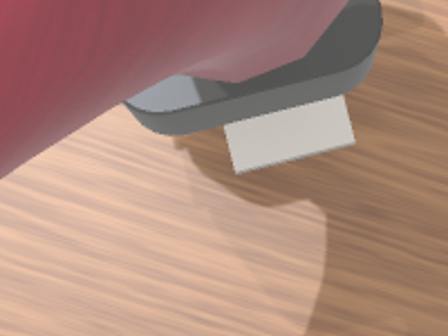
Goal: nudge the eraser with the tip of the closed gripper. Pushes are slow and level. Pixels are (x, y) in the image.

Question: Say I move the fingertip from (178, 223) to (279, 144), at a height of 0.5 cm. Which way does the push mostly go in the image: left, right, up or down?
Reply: right

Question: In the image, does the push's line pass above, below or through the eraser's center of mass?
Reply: Through it

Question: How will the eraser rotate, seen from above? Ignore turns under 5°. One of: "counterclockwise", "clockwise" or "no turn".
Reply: no turn
